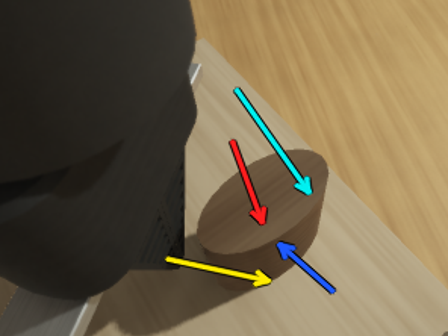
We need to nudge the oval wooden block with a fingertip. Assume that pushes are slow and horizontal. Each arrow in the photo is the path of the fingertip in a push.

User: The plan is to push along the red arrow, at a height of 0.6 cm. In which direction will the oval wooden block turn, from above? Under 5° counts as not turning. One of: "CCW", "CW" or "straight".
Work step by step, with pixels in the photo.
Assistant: The push goes from [232, 141] to [262, 221].
In the photo, it goes mostly down.
The center of mass is at [267, 223]. Projected to the push's height, it's at [267, 238].
The push's line passes through the center of mass.
Pushing down, through the center of mass, slides it with almost no turn.
Answer: straight
